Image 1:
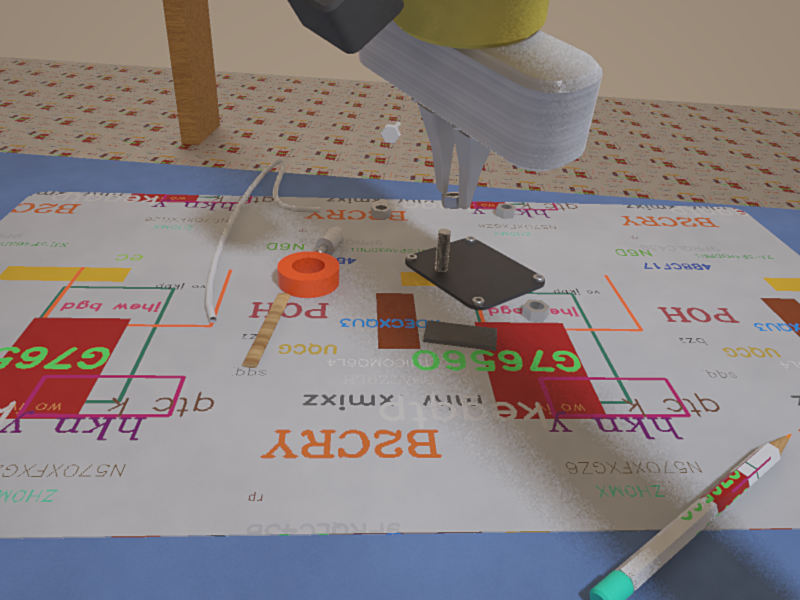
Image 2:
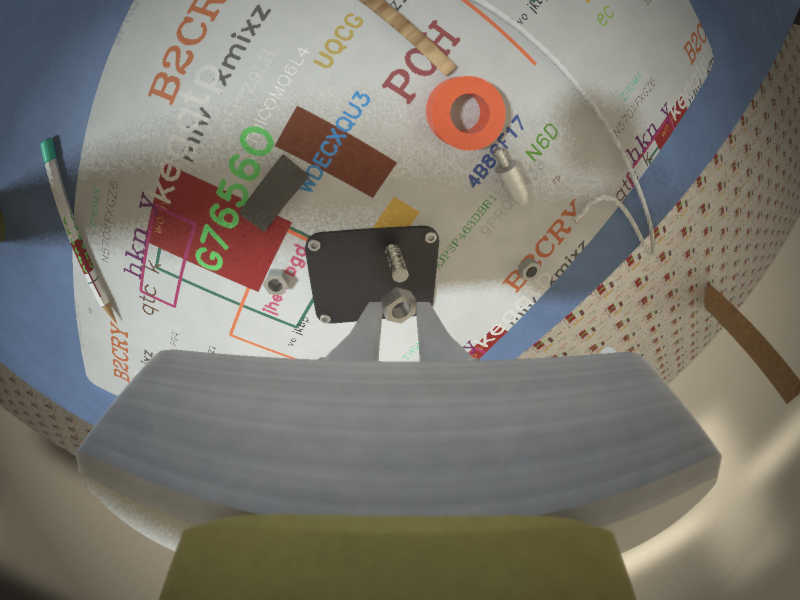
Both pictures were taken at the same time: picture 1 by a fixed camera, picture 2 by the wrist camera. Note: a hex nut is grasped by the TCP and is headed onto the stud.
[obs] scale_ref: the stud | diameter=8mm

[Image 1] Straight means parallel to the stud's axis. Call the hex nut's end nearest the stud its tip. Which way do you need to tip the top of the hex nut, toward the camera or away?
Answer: toward
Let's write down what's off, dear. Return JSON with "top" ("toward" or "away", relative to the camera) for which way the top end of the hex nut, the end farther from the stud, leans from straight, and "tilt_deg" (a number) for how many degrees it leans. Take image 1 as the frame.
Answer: {"top": "away", "tilt_deg": 9}
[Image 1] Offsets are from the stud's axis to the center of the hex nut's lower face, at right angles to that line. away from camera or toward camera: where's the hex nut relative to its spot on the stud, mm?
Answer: toward camera, 3.0 mm
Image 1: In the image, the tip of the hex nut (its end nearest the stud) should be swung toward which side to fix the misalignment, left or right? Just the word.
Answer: left
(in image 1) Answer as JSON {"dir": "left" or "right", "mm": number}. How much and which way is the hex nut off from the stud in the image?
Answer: {"dir": "right", "mm": 4.1}
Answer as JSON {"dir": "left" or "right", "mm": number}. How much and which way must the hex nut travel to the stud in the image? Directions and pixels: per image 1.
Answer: {"dir": "left", "mm": 4.1}
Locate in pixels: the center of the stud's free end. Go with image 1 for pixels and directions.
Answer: [444, 231]
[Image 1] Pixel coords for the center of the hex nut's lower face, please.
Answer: [453, 206]
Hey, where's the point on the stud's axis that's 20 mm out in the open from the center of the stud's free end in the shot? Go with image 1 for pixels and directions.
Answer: [447, 199]
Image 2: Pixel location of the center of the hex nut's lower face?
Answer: [395, 300]
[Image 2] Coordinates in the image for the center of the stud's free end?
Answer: [400, 275]
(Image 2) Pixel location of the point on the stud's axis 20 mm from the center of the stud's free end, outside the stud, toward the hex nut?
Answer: [408, 301]
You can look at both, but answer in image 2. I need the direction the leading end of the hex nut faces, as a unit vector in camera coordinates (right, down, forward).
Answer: [-0.35, -0.59, 0.73]
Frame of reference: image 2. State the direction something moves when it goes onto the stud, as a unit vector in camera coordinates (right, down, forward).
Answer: [-0.17, -0.60, 0.79]
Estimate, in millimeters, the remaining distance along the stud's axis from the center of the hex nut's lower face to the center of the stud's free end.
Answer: 17.7 mm
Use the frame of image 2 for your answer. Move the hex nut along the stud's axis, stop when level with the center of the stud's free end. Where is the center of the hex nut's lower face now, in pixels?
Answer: [390, 278]
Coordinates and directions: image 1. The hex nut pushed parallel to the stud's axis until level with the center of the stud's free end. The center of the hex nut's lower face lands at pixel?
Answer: [451, 233]
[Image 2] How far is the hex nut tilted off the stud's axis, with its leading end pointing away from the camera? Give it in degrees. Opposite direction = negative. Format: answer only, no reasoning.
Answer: -4
